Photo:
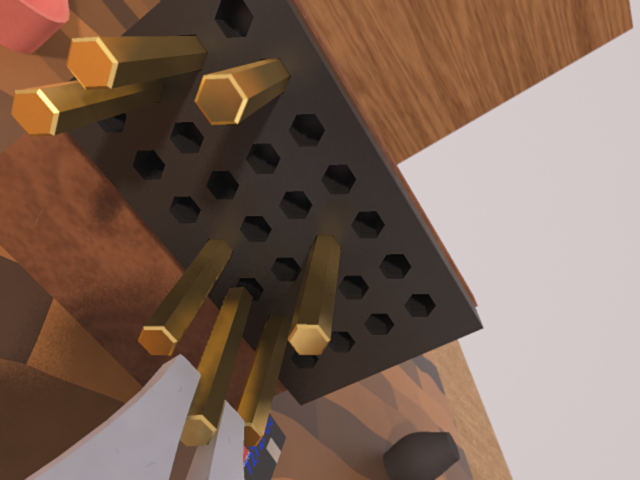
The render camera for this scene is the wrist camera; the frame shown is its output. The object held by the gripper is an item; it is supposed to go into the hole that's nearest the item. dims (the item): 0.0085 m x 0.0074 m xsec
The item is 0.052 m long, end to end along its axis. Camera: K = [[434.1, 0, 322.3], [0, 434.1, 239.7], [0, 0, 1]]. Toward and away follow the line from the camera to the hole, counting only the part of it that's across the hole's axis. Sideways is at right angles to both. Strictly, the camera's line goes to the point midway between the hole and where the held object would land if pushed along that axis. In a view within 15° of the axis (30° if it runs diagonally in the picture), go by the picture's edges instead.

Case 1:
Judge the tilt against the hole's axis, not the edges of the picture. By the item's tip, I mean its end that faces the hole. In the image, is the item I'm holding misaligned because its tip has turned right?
No
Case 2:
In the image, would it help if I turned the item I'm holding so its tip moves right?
Yes
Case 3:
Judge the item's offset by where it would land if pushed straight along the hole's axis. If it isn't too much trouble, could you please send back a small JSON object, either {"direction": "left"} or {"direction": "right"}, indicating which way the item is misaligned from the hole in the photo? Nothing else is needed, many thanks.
{"direction": "left"}
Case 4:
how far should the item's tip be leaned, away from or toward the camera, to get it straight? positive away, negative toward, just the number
-6°
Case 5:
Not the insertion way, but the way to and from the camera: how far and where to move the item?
2.3 mm closer to the camera
